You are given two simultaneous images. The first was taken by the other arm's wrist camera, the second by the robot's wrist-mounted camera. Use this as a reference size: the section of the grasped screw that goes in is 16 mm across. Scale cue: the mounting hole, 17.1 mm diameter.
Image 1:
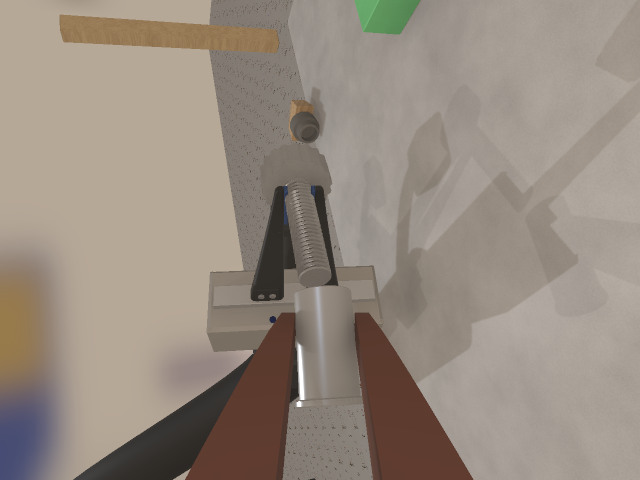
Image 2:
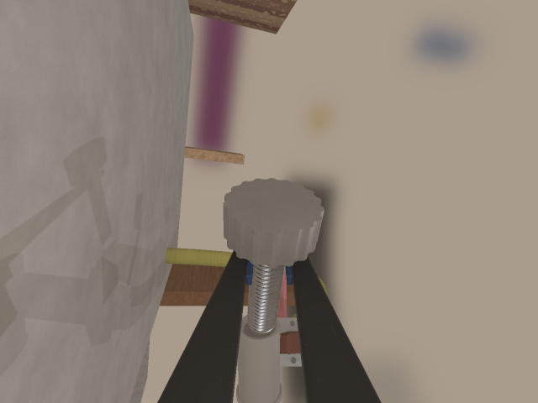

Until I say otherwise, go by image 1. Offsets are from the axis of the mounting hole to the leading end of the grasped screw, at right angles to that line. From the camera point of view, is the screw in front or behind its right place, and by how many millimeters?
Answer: Behind, 8 mm
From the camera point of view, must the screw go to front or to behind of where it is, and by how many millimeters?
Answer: To front, 8 mm
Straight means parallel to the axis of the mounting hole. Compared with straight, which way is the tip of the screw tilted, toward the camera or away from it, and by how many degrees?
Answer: Toward the camera, 21°
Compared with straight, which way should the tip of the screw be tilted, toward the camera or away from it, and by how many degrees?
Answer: Away from the camera, 21°
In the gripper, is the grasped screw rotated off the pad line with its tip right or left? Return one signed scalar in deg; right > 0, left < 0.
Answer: 4
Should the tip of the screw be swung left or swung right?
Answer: It should be swung left.
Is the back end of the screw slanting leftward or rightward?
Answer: It slants leftward.
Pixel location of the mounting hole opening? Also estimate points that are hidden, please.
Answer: [322, 292]
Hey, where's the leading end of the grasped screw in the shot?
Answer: [315, 278]
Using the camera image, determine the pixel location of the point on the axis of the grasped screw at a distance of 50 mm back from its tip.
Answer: [300, 202]
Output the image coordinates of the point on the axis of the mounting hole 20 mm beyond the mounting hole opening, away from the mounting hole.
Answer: [319, 249]
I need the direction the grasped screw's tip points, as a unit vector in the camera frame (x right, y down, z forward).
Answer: [0.17, 0.74, -0.65]
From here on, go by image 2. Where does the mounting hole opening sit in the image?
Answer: [258, 324]
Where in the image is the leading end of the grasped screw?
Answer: [261, 320]
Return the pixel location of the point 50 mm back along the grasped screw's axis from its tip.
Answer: [268, 251]
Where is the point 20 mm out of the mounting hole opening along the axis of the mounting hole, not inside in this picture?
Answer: [258, 293]
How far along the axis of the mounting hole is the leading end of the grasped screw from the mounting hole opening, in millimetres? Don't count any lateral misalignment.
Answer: 9 mm
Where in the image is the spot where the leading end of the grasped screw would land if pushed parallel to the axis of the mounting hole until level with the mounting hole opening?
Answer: [261, 334]
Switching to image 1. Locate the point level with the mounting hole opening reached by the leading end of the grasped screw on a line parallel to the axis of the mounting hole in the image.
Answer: [316, 297]
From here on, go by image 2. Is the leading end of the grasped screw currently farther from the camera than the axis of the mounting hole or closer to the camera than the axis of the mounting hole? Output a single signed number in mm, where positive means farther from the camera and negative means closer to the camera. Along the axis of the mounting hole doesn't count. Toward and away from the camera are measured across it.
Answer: -8
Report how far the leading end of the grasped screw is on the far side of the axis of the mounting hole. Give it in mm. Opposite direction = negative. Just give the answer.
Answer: -8
